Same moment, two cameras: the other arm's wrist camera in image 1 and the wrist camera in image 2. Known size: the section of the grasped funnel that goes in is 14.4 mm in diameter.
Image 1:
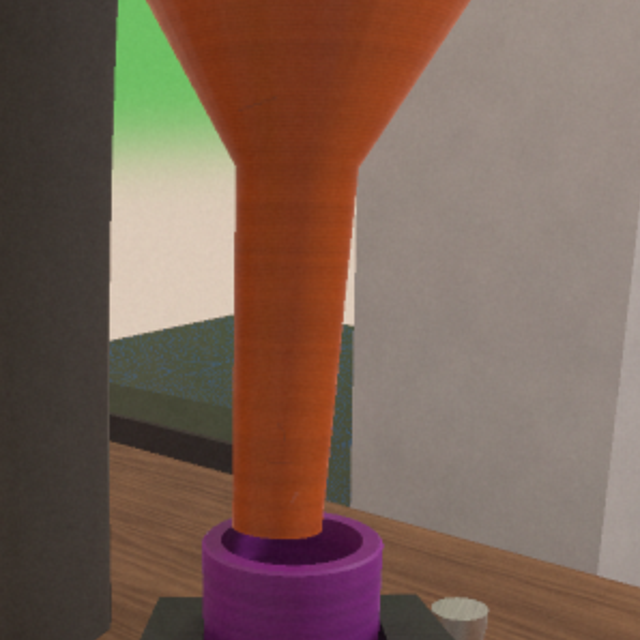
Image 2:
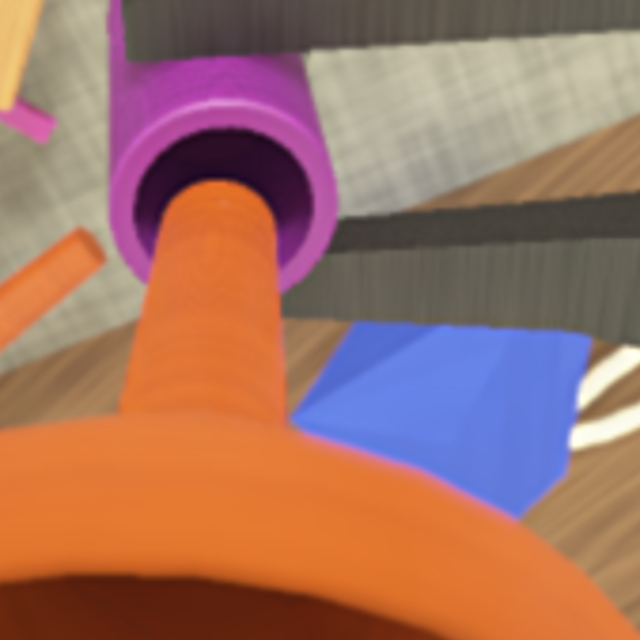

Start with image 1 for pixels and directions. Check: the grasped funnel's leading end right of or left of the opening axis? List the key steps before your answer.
Tip at [276, 527], opening at [291, 538]
Gap along the axis ≈ 1.3 mm
Pushed straight in, it lands at [276, 537]
Its miss has a component of 15.0 px left
Scale that way ≈ 7.79 px/mm
Offset = 15.0 / 7.79 = 1.9 mm
So: left

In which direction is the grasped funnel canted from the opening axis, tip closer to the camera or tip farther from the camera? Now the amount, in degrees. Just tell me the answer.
6° closer

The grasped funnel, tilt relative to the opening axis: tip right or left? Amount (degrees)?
2° left

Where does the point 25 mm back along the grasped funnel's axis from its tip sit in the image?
[287, 329]

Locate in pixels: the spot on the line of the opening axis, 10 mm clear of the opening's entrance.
[292, 464]

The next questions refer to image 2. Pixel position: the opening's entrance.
[223, 211]

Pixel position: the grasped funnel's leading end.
[217, 235]

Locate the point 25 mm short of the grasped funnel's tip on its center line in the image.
[207, 364]

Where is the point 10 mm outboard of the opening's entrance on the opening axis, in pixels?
[230, 261]

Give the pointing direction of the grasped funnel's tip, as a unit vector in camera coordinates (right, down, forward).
[0.06, -0.59, 0.80]

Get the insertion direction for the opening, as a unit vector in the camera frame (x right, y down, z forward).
[-0.04, -0.63, 0.78]

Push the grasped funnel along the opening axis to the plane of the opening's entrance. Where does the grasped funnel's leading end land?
[217, 229]
